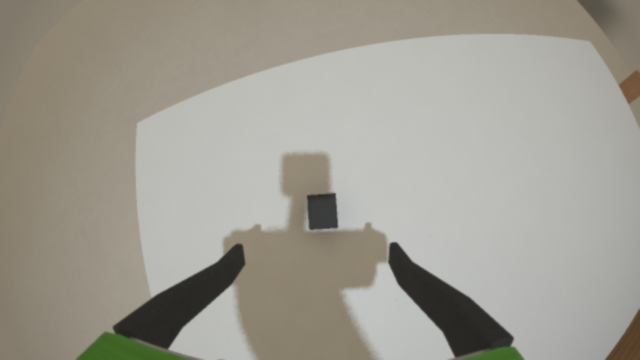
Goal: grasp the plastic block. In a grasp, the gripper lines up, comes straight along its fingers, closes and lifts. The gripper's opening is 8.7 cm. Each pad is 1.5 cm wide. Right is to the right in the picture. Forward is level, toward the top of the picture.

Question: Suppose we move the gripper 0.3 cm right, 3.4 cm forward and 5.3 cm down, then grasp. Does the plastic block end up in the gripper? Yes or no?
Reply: Yes
